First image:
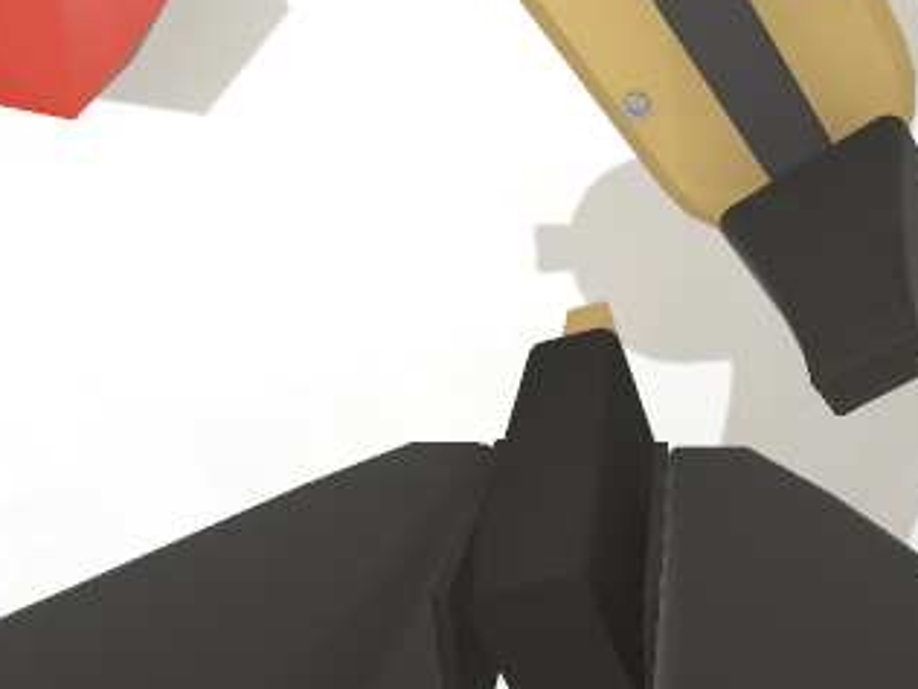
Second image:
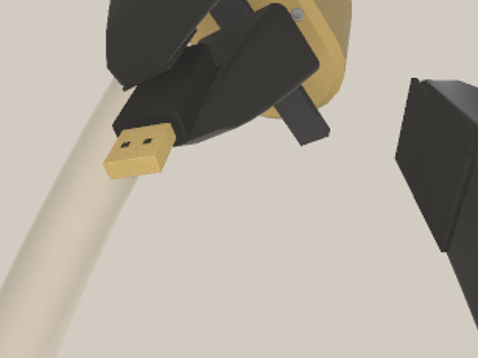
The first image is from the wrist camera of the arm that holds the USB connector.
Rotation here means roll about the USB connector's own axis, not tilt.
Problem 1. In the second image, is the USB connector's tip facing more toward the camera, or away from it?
Toward
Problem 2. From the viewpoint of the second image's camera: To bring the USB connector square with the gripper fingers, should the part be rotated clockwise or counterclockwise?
Counterclockwise
